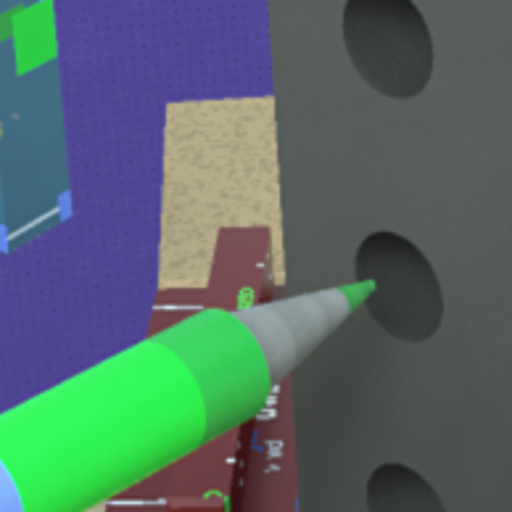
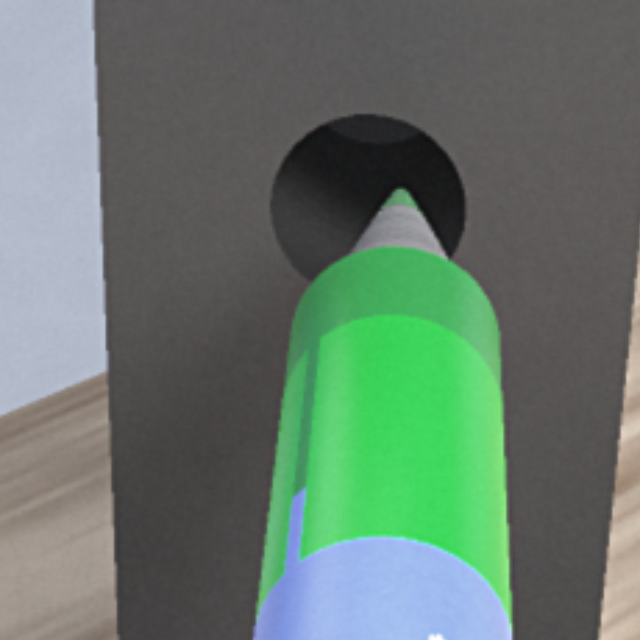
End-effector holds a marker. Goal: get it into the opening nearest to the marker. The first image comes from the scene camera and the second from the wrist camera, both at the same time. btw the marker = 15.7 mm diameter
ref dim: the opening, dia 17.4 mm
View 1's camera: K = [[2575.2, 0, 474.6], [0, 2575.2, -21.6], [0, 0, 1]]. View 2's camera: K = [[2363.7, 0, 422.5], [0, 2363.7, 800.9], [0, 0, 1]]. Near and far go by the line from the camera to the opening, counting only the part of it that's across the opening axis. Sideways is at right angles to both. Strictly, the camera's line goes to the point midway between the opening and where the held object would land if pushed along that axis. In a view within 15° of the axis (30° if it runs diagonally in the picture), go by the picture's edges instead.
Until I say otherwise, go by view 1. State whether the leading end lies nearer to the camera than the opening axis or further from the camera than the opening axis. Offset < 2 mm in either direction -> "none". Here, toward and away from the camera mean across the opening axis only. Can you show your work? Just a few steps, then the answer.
View 1: leading end at [371, 285], opening at [398, 287]
View 2: leading end at [400, 198], opening at [368, 210]
Let g be the gap along the axis, d the offset away from view 1's camera, and s the offset downward in view 1
s ≈ -2.0 mm
In view 1 it looks 3.2 mm out along the axis: 0.76 g + 0.65 d = 3.2
In view 2 it looks 2.7 mm across the axis (right is positive): -0.78 d + 0.62 s = 2.7
Solving: g = 8.5 mm, d = -5.1 mm
Final answer: Nearer
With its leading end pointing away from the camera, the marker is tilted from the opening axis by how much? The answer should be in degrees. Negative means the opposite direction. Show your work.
Leading end at [371, 285]
50 mm back along its center line: [108, 428]
If it were straight, that would be at [108, 428]
The difference has a component of 0.0 px nearer to the camera
At about 4.34 px/mm, that's 0.0 / 4.34 = 0.0 mm
Its back end leans asin(0.0 / 50) = 0° that way
Final answer: 0
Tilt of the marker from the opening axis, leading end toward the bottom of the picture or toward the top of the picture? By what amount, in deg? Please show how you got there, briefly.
Leading end at [371, 285]
50 mm back along its center line: [108, 428]
If it were straight, that would be at [108, 428]
The difference has a component of 0.0 px toward the top of the picture
At about 7.78 px/mm, that's 0.0 / 7.78 = 0.0 mm
Its back end leans asin(0.0 / 50) = 0° that way
Final answer: 0°
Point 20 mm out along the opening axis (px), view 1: [302, 339]
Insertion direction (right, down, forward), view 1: [0.65, -0.28, 0.70]
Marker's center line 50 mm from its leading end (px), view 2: [389, 484]
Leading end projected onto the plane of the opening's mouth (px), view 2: [402, 160]
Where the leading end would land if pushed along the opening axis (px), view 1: [411, 263]
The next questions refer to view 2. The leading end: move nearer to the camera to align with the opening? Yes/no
No
